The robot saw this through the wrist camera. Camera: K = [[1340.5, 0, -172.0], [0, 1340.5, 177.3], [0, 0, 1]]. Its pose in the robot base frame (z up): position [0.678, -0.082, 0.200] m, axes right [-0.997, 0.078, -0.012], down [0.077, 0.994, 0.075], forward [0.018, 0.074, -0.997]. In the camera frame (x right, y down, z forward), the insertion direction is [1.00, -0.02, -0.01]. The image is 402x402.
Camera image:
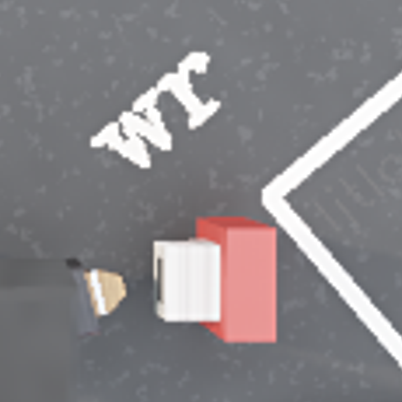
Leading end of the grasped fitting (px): [122, 284]
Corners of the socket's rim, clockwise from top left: [157, 256], [161, 258], [162, 304], [157, 300]
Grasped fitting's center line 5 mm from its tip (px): [88, 293]
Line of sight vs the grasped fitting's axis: 82 degrees
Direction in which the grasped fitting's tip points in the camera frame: [0.96, -0.26, -0.04]
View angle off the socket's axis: 77 degrees
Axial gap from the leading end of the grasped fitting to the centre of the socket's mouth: 6 mm
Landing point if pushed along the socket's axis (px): [163, 284]
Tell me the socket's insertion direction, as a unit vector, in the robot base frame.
[-1.00, 0.06, 0.00]
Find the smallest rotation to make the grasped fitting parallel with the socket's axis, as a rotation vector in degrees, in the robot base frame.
[0, -1, -14]
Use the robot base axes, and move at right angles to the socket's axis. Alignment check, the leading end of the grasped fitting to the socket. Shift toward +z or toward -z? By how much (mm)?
2 mm -z
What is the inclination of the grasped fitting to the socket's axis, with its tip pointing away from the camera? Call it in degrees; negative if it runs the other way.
-3
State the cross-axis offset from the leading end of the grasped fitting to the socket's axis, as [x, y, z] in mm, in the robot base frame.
[0.0, -0.2, -2.5]
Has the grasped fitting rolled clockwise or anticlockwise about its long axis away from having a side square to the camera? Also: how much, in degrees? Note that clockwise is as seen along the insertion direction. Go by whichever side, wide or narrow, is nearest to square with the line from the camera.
Unclear from this view: somewhere between 31 degrees clockwise and 6 degrees anticlockwise. A closer look or another angle would help.
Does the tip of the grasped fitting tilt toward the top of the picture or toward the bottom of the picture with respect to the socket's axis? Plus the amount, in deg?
14 degrees up
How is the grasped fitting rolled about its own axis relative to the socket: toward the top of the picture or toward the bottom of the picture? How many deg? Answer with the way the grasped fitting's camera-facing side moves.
Can't tell exactly from this view: probably between 34 degrees up and 4 degrees down. I'd look again from closer, or from another side.
